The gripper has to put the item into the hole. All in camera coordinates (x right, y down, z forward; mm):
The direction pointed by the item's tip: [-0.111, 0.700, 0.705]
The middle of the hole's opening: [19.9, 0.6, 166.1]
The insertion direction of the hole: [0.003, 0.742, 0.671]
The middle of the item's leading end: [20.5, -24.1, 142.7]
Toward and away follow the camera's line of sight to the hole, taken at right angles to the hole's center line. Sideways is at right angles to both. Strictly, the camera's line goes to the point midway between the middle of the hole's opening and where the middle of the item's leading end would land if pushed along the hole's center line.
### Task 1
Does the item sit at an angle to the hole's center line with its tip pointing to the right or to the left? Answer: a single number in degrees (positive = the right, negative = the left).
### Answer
-7
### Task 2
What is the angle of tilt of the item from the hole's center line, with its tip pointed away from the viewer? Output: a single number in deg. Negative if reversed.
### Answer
2
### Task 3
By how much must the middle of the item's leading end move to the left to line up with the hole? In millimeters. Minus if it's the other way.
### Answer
0.8
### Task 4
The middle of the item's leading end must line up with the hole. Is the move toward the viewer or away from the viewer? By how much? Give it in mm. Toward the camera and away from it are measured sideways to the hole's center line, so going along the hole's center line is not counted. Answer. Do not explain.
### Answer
0.6 mm away
